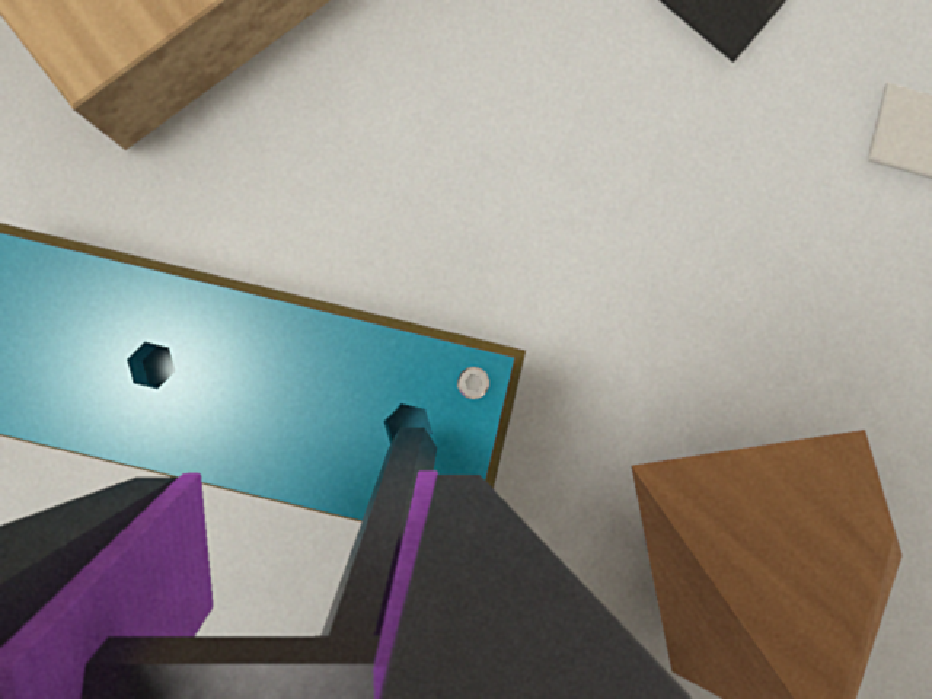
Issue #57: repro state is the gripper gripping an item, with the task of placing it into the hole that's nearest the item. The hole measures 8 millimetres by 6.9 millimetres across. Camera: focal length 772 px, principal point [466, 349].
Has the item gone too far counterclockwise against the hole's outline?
Yes
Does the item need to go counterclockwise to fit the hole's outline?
No
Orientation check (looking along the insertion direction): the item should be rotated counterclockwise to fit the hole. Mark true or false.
False
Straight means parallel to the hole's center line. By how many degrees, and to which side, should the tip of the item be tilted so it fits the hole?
3° to the left
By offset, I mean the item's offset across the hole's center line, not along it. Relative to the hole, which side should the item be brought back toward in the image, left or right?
Left
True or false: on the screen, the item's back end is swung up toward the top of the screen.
False
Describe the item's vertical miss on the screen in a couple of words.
Too far down
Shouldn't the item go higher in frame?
Yes
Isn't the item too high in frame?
No
